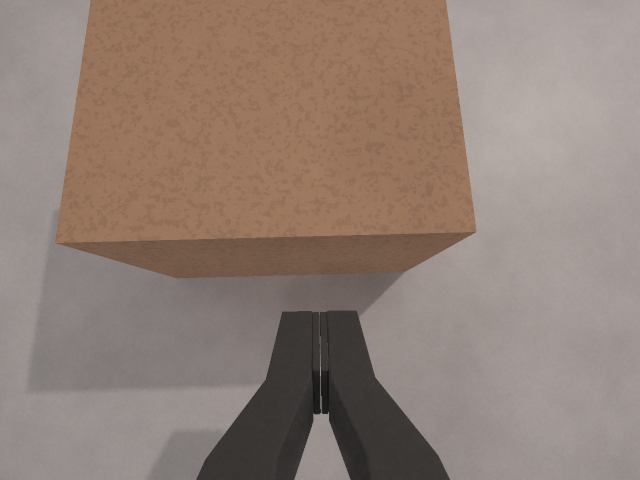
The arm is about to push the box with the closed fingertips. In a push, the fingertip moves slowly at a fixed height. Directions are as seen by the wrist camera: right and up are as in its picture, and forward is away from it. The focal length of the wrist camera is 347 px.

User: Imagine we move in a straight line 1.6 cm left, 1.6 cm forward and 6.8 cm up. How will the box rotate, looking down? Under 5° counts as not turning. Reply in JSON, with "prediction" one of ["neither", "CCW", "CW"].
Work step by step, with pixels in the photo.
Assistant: The push goes from [319, 333] to [274, 131].
In the photo, it goes mostly up.
The center of mass is at [282, 163]. Projected to the push's height, it's at [272, 123].
The push's line passes through the center of mass.
Pushing up, through the center of mass, slides it with almost no turn.
Answer: {"prediction": "neither"}

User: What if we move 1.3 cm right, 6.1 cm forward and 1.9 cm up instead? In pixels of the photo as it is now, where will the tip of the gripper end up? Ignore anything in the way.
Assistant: [346, 260]

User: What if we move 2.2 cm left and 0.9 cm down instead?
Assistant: [250, 362]
